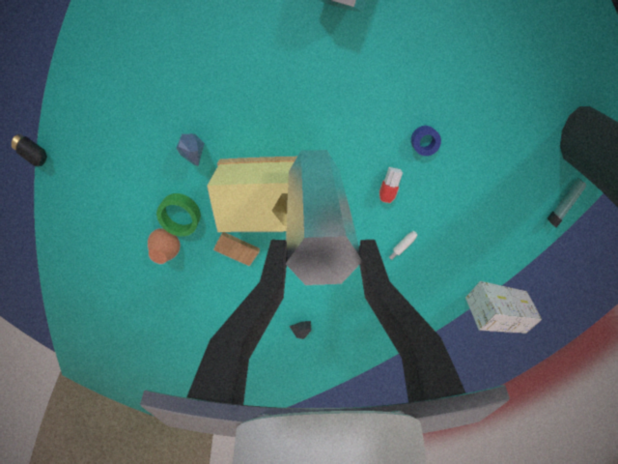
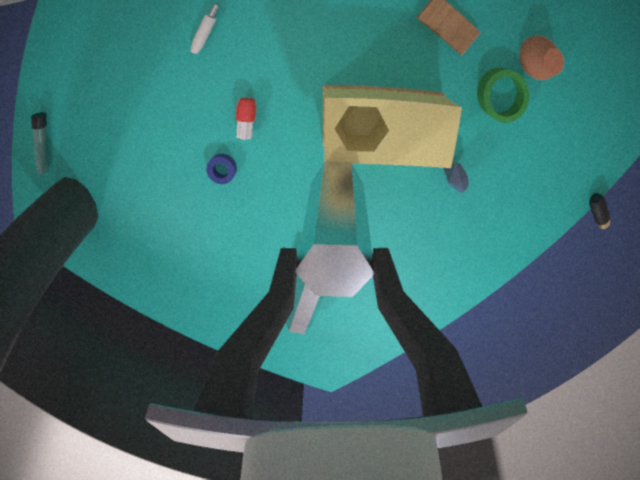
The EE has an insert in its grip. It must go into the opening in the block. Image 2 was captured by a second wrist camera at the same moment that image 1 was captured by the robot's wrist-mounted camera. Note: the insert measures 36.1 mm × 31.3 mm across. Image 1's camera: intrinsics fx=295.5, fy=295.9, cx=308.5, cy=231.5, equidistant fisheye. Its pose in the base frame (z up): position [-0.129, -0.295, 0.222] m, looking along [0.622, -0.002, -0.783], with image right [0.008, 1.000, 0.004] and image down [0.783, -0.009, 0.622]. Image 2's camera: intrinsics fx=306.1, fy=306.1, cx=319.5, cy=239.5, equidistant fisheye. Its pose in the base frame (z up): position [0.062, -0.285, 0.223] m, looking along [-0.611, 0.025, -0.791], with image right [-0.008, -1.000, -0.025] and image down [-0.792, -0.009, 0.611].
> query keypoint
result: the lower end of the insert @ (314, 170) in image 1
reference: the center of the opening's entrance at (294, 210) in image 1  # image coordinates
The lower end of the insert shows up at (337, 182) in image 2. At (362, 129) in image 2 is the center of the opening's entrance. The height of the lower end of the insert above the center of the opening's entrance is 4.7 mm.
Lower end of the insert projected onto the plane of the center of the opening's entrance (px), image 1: (313, 167)
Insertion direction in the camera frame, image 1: [0.00, -0.62, 0.78]

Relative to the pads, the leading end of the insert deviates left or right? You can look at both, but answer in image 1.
Left

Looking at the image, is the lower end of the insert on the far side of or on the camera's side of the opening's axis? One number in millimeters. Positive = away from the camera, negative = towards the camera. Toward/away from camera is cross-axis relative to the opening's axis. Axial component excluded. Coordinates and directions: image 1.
-38

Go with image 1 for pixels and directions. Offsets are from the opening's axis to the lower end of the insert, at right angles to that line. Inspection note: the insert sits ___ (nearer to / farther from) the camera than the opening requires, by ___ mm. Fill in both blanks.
Nearer to, 38 mm
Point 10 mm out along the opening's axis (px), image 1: (293, 217)
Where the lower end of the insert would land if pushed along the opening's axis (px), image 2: (337, 179)
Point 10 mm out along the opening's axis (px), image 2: (363, 134)

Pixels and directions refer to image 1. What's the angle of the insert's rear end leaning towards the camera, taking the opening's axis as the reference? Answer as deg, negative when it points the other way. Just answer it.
-1
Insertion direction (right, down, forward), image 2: [0.03, -0.61, 0.79]
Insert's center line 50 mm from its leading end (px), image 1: (318, 210)

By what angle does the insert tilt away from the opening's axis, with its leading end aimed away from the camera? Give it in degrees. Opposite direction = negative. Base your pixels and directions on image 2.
1

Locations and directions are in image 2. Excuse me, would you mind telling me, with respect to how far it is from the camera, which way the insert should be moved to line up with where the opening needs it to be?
Nearer the camera

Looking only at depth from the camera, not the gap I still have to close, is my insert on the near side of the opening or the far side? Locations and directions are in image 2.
It's on the far side.

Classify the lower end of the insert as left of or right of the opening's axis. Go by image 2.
Left

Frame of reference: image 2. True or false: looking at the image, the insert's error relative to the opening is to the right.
False
